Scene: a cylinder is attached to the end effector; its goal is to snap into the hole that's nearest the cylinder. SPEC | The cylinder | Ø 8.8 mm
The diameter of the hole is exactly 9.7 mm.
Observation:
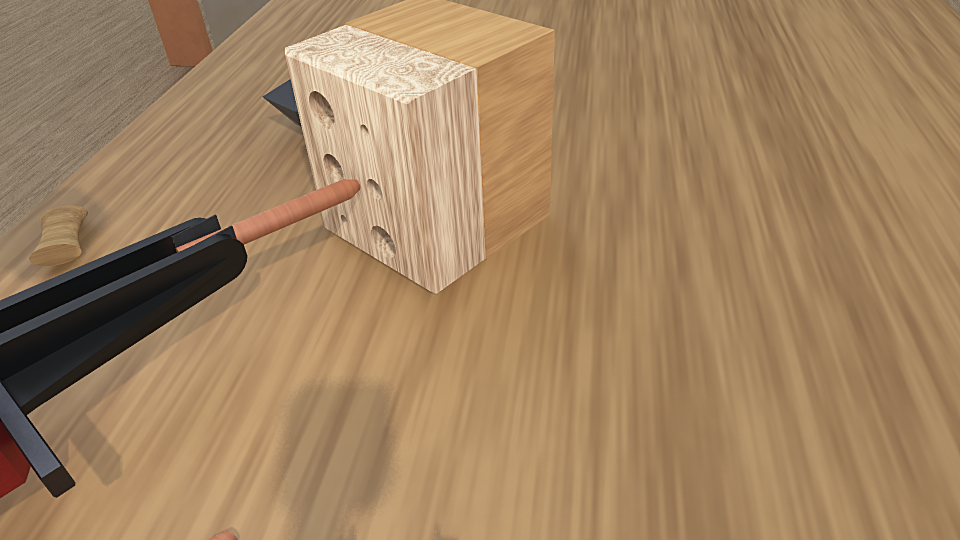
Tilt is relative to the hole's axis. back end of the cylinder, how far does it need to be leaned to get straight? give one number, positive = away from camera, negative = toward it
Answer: -8°
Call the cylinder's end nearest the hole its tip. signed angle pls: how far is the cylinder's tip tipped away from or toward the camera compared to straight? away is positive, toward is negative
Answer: -8°
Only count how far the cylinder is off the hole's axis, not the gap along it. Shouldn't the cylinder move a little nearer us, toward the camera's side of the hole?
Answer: Yes
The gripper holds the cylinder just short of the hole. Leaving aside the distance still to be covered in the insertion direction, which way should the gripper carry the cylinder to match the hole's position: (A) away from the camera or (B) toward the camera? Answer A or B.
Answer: B
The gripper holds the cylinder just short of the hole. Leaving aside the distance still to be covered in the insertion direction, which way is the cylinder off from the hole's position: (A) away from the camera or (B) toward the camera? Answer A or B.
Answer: A
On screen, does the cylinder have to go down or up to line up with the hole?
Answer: Down
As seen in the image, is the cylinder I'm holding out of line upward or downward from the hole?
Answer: upward
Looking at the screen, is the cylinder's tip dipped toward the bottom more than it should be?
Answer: Yes
